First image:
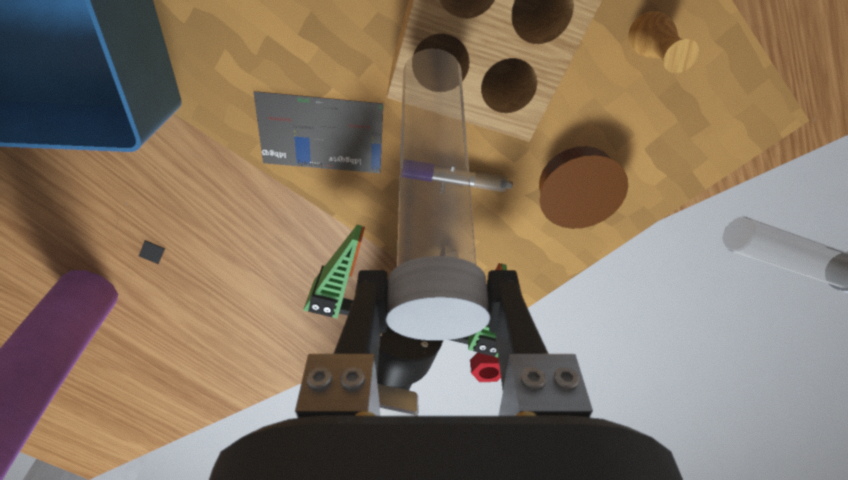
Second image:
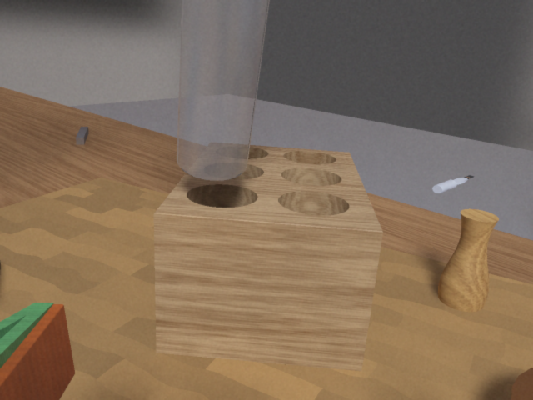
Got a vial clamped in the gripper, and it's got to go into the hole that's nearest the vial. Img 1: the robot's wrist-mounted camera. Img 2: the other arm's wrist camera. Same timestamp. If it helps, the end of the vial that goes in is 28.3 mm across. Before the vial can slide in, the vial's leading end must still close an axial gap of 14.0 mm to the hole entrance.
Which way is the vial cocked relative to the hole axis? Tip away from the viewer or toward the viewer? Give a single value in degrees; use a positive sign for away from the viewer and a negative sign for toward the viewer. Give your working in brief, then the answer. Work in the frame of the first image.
Tip at [432, 73]
50 mm back along its center line: [433, 147]
If it were straight, that would be at [433, 117]
The difference has a component of 33.1 px away from the viewer
At about 2.23 px/mm, that's 33.1 / 2.23 = 14.8 mm
Its rear end leans asin(14.8 / 50) = 17° that way, so its tip points toward the viewer
=> -17
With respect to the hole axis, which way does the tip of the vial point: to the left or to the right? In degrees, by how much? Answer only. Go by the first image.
1° right
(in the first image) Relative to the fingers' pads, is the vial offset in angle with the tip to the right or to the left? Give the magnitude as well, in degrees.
0°
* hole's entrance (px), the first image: [440, 63]
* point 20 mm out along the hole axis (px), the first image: [441, 78]
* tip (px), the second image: [212, 162]
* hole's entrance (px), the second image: [222, 195]
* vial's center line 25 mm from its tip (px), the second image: [217, 106]
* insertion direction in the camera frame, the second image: [-0.06, 0.94, 0.34]
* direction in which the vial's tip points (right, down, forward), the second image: [-0.14, 0.80, 0.59]
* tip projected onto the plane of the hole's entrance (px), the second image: [211, 195]
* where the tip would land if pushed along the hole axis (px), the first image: [431, 63]
